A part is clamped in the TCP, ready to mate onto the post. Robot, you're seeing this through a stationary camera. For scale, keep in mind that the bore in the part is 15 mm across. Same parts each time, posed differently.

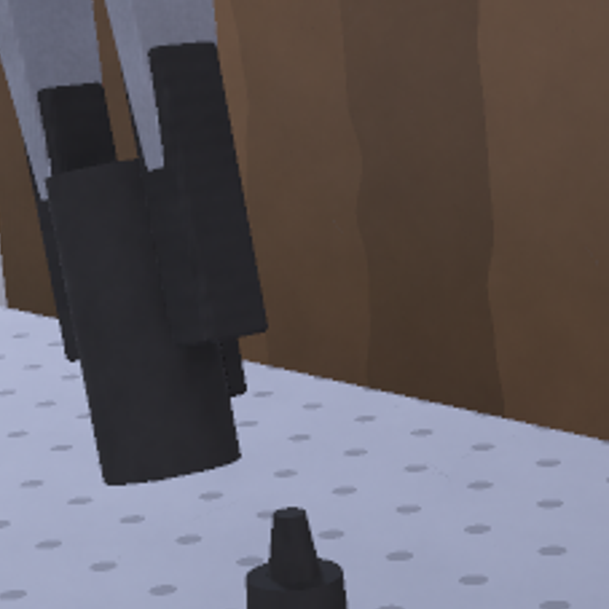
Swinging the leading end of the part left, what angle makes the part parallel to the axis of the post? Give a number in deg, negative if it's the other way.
5
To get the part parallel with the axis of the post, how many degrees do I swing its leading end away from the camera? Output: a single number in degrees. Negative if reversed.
10
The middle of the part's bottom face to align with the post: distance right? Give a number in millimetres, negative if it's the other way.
14.3
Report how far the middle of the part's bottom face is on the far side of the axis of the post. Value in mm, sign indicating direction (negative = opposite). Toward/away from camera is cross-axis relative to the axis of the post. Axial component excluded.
1.9
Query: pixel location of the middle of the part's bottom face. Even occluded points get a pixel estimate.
(172, 471)
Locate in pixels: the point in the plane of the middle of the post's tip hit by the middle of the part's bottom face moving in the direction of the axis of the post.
(177, 518)

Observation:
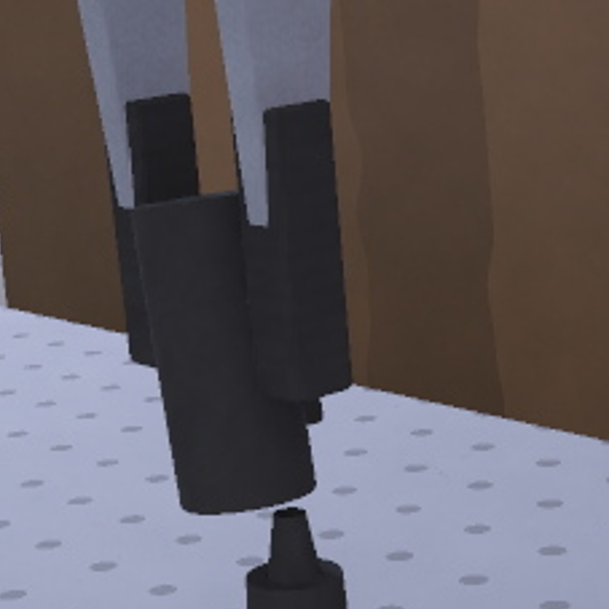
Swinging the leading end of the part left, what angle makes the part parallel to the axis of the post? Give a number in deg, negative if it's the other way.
4
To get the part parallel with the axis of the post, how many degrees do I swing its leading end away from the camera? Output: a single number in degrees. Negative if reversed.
6
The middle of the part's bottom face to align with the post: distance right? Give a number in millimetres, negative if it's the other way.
5.0
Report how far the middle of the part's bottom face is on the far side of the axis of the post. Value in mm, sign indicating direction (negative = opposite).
3.7
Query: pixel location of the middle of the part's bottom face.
(249, 497)
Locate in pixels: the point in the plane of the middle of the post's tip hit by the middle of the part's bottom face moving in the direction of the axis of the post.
(249, 507)

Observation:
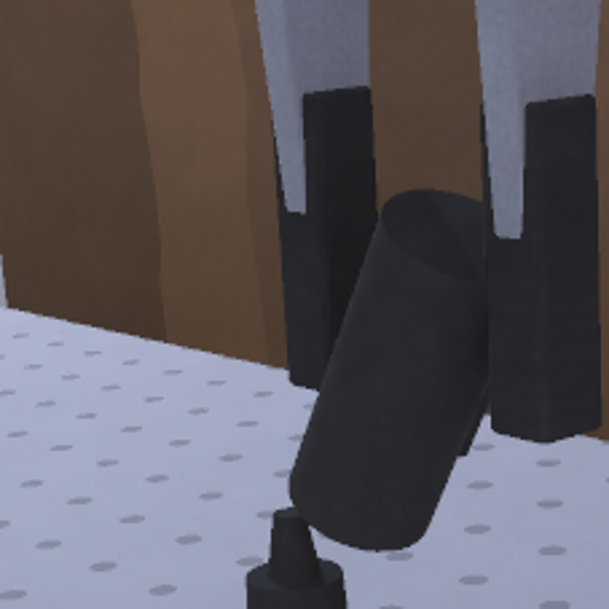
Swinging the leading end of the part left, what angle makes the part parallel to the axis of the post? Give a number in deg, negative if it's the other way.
-19
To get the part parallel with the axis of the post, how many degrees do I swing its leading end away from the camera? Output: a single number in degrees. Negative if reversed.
-23
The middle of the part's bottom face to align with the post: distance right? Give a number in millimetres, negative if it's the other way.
-8.6
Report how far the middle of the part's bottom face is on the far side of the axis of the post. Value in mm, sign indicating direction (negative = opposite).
-12.9
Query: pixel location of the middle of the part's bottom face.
(358, 502)
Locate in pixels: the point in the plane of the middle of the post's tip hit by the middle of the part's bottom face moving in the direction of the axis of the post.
(361, 539)

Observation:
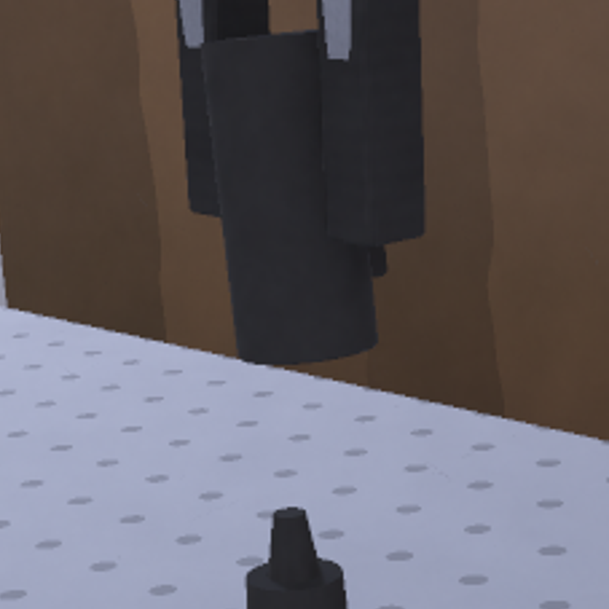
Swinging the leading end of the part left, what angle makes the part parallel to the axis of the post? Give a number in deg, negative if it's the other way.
2
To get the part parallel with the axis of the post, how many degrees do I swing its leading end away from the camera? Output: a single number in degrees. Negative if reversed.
2
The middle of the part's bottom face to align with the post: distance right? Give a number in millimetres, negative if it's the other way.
-4.0
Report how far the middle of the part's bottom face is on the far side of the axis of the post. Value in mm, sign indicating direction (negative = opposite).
2.6
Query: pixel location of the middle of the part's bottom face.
(308, 350)
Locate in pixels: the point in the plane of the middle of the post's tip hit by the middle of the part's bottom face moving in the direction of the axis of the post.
(319, 504)

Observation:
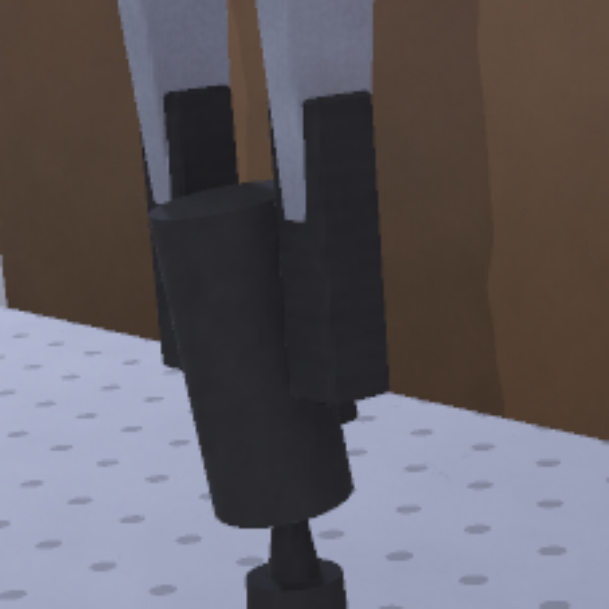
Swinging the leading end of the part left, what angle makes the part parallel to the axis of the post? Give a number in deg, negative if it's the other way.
7
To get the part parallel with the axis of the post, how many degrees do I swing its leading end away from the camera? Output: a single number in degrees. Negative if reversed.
-2
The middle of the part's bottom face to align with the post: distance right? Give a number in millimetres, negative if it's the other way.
0.5
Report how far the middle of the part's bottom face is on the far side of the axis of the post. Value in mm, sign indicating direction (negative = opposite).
-3.4
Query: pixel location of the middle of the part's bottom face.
(284, 501)
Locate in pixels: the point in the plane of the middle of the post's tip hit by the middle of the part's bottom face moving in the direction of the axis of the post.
(286, 521)

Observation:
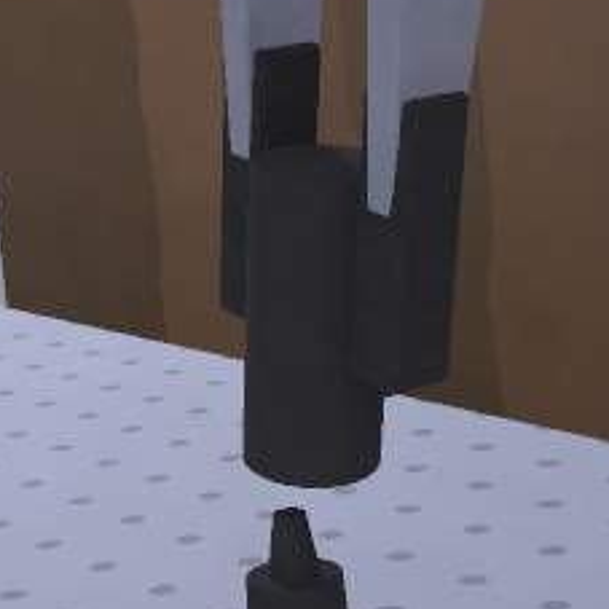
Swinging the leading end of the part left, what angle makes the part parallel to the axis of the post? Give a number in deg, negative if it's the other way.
-6
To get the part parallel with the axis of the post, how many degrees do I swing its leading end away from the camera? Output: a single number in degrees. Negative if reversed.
-9
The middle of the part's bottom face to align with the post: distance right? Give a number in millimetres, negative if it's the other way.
-3.3
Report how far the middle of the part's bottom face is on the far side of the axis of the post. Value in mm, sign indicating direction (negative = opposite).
3.5
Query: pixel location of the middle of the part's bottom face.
(311, 458)
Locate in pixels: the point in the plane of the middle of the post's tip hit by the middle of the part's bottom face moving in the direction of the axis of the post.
(314, 502)

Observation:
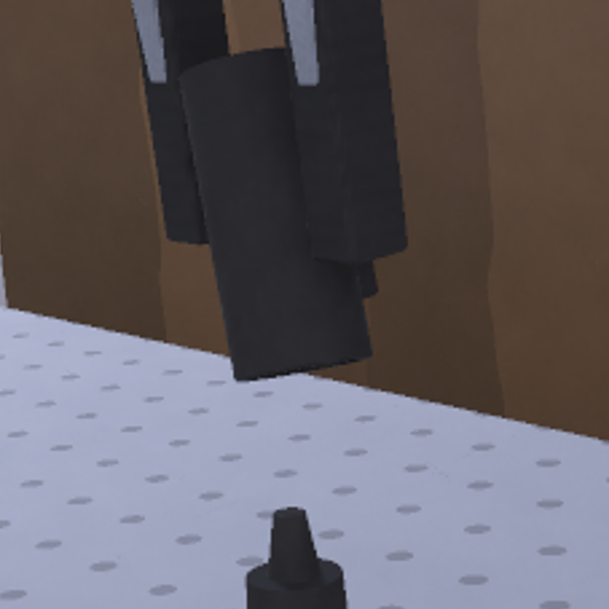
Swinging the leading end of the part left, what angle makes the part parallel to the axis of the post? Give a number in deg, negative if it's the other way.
6
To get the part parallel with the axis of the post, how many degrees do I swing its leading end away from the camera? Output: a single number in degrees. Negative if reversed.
16
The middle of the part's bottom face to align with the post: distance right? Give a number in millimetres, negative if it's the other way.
-3.3
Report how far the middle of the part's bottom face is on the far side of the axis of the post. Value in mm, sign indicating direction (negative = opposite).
2.8
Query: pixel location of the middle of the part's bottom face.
(304, 369)
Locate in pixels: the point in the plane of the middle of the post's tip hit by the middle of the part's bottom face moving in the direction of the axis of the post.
(314, 503)

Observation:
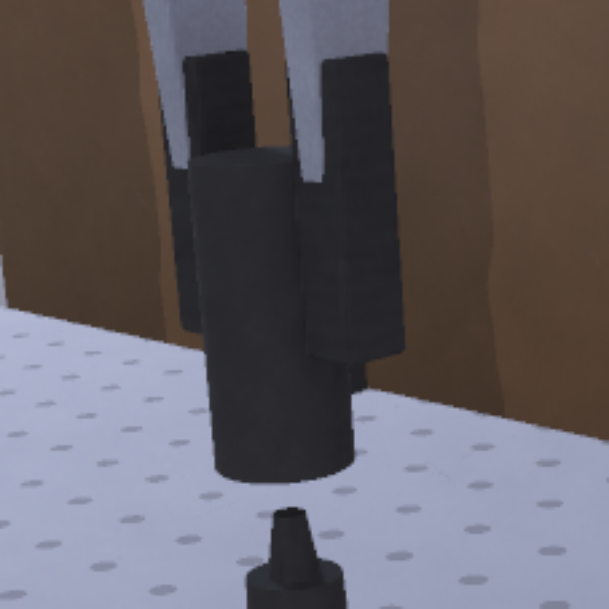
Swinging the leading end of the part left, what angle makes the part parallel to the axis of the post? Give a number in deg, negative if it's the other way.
0
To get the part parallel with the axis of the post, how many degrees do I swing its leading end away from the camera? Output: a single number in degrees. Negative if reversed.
0
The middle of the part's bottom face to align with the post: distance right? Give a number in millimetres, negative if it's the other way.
0.0
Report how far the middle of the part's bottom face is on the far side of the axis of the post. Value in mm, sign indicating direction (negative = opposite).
0.0
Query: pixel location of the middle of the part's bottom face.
(285, 464)
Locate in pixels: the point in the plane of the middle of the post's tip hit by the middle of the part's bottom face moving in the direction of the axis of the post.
(289, 512)
